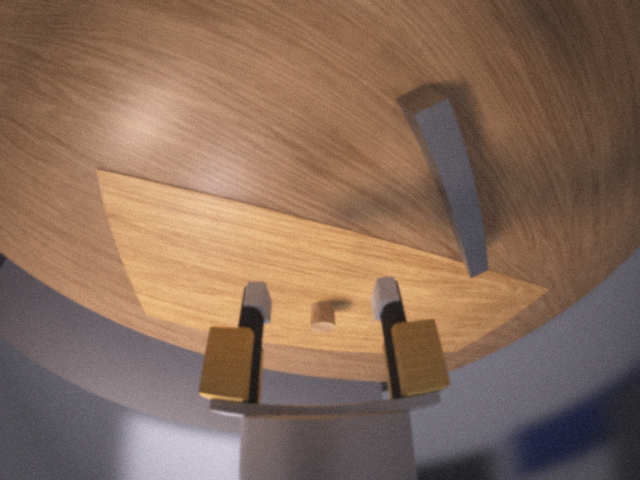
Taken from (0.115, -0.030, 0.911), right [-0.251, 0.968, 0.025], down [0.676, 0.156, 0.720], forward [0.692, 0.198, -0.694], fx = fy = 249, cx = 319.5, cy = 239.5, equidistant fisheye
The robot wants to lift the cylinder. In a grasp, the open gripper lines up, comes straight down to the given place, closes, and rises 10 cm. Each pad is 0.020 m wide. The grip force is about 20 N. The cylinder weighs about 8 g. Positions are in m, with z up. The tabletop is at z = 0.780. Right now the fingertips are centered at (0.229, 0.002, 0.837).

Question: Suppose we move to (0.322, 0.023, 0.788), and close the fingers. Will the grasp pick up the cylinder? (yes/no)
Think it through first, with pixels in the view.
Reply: Open fingertips: (286, 301) and (346, 299)
Their height above the table: 0.008 m
Way in: clear.
Between the pads: nothing. They close 0.004 m to the side of it.
Answer: no

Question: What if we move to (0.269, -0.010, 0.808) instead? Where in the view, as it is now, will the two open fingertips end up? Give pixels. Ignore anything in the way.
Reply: (252, 284) and (329, 283)

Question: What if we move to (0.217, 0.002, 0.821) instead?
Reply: (273, 258) and (376, 254)

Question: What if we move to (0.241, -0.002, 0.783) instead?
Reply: (269, 238) and (349, 236)

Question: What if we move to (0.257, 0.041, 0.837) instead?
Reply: (322, 320) and (405, 314)

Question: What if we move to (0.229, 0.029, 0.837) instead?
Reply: (315, 298) and (412, 292)

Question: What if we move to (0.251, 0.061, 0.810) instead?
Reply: (349, 286) and (423, 281)

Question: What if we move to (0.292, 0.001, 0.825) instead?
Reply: (261, 319) and (335, 318)

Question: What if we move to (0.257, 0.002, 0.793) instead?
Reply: (271, 262) and (349, 259)
